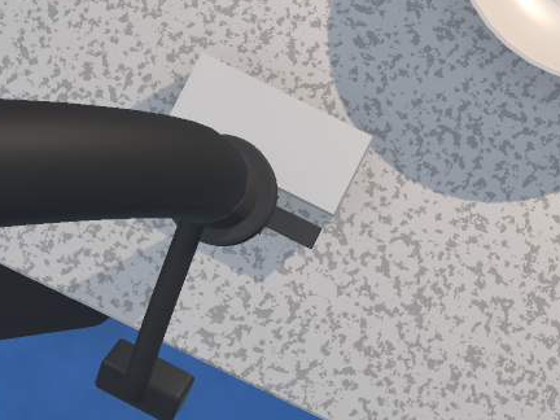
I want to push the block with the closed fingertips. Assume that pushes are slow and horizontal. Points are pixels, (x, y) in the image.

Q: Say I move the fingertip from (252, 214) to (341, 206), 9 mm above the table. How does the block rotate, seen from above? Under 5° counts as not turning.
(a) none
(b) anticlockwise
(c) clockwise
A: b
